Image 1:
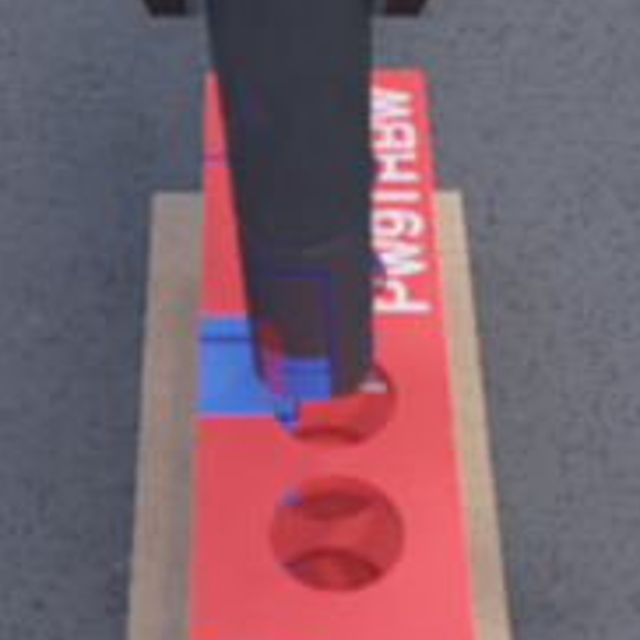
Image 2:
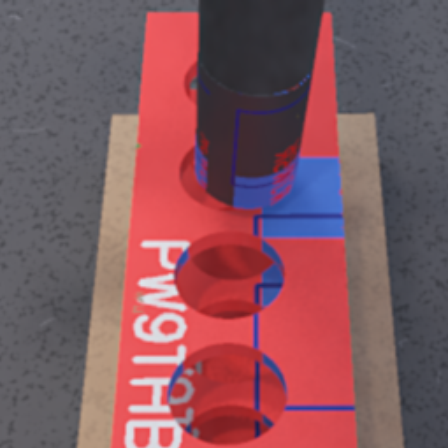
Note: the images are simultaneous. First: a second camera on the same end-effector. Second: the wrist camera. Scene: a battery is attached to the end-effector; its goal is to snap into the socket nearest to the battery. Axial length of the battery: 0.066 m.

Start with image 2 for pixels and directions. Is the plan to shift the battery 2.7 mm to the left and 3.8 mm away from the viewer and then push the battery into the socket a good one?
Not yet. Tilt the battery's back end 4° to the left and 5° away from the viewer, pivoting on its bottom. Then make that move, and guide it straight in.
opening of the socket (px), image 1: (332, 395)
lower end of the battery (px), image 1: (313, 357)
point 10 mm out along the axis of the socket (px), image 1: (335, 351)
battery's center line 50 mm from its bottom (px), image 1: (290, 38)
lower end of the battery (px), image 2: (245, 168)
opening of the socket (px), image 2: (230, 171)
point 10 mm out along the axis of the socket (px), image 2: (229, 131)
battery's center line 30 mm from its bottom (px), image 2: (257, 39)
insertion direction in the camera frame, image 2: [0.00, 0.51, 0.86]
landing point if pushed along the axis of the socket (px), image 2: (246, 186)
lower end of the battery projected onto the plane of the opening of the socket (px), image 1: (312, 376)
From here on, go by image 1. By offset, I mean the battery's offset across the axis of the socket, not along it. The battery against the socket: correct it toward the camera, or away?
toward the camera
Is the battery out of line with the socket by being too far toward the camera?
No
